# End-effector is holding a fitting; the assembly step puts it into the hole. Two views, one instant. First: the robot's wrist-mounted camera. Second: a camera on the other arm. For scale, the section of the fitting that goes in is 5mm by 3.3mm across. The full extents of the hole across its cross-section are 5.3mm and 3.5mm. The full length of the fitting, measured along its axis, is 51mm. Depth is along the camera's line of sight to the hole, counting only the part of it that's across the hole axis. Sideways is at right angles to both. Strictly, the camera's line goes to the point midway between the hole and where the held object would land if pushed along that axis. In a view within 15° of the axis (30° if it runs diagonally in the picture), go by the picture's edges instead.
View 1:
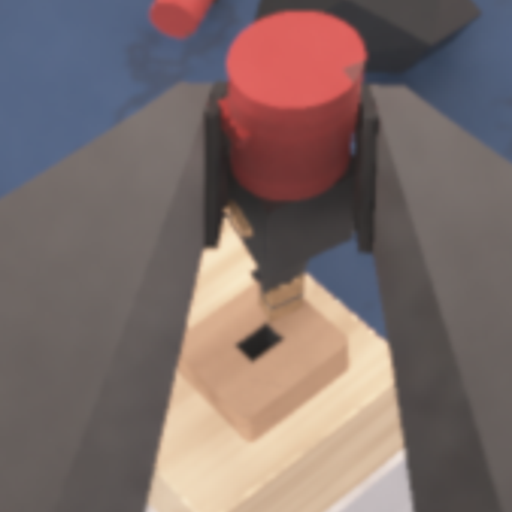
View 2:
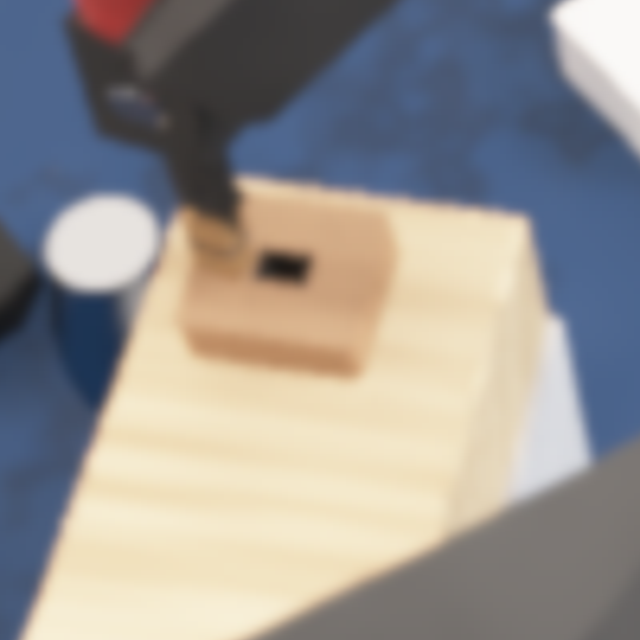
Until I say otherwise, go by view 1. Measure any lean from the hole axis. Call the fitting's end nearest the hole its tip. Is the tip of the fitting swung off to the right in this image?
No.
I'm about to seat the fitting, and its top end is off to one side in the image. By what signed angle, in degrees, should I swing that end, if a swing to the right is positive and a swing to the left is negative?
-5°
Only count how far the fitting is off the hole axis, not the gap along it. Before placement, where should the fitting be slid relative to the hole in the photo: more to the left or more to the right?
It should be slid more to the left.
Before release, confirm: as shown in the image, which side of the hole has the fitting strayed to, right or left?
Right
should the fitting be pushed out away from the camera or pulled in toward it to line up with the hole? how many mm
pulled in toward the camera, 4.2 mm
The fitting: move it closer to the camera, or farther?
Closer
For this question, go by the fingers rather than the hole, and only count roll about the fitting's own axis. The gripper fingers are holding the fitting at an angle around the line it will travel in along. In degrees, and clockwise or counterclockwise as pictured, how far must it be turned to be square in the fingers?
30 degrees, clockwise
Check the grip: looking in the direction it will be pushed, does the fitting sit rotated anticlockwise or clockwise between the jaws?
It sits rotated anticlockwise between the jaws.
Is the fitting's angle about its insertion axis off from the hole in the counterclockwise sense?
No.
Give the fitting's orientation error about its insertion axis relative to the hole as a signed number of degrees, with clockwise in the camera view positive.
12°
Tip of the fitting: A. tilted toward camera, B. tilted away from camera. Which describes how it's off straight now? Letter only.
B
